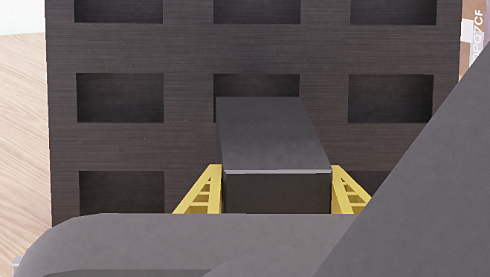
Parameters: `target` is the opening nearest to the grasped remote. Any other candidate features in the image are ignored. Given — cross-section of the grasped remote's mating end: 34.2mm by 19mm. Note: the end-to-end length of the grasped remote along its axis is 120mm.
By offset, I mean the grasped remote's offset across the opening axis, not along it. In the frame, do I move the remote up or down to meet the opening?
up

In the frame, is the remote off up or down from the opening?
down

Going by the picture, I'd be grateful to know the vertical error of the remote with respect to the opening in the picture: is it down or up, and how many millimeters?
Down, 3 mm
